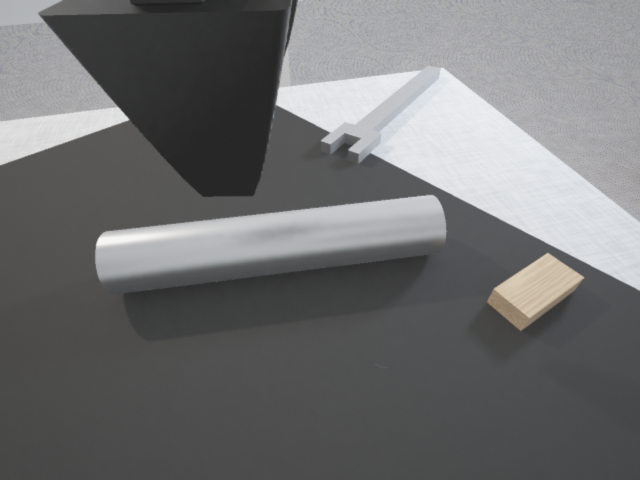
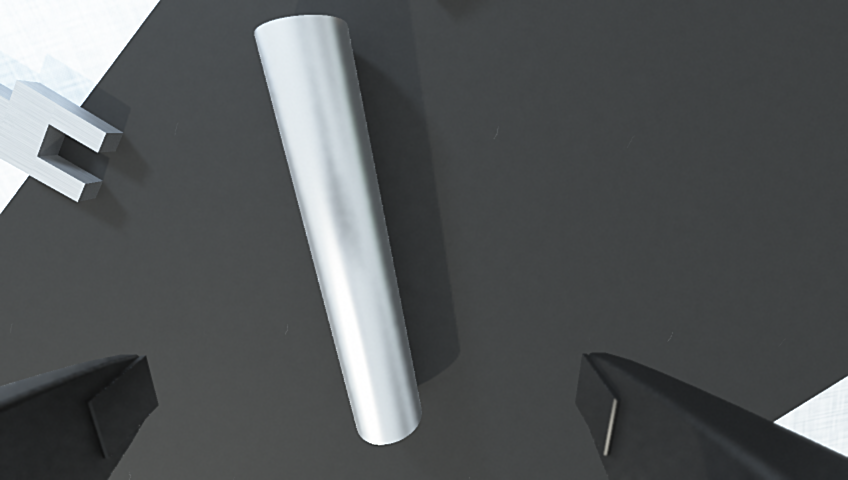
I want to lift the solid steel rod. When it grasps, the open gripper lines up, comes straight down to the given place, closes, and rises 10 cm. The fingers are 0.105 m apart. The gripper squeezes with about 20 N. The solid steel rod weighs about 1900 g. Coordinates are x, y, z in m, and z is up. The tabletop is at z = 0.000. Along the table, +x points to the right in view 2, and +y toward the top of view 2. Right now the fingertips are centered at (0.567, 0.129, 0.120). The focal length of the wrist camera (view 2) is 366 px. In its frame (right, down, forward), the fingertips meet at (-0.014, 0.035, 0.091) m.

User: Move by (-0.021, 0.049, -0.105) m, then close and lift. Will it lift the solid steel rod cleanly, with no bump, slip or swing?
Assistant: No

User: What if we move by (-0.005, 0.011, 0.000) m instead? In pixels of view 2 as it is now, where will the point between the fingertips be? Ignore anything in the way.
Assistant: (342, 339)

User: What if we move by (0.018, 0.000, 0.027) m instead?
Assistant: (447, 477)
